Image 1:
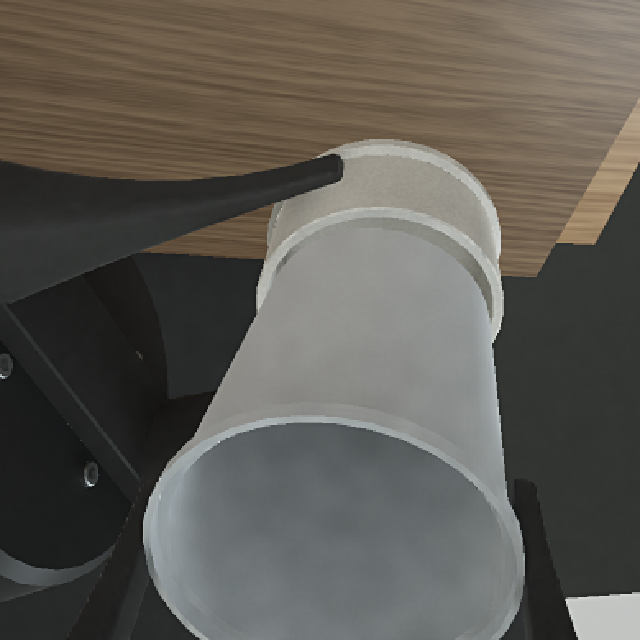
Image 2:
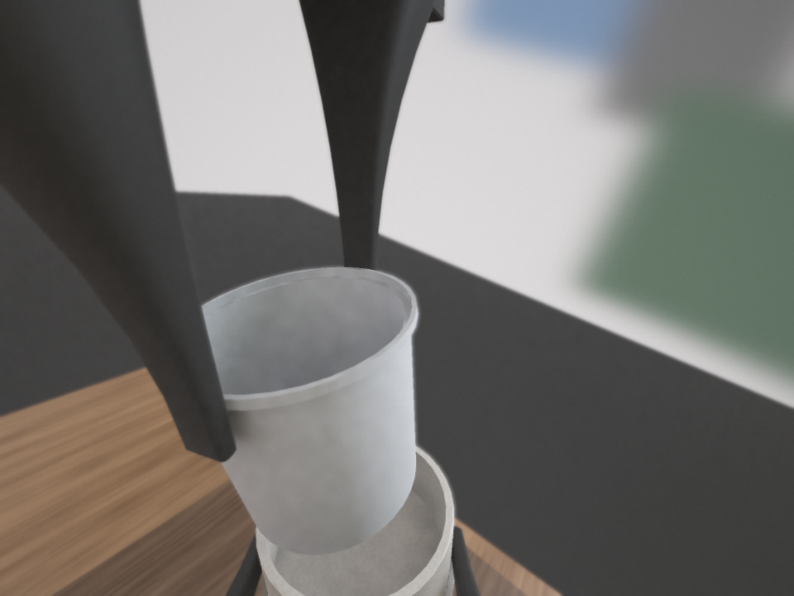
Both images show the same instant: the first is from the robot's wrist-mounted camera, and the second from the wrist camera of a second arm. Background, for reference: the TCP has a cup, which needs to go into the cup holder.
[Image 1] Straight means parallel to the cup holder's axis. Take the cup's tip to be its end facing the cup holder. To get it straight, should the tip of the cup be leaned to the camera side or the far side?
Lean it 4° to the camera side.
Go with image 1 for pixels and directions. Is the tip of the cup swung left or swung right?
It's swung right.
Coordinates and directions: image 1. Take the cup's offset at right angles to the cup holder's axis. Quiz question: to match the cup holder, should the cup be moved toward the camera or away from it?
Away from it
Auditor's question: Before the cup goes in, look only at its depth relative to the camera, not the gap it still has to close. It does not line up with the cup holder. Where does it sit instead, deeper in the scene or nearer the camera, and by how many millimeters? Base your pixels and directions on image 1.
Nearer the camera, 6.0 mm
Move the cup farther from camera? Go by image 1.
Yes
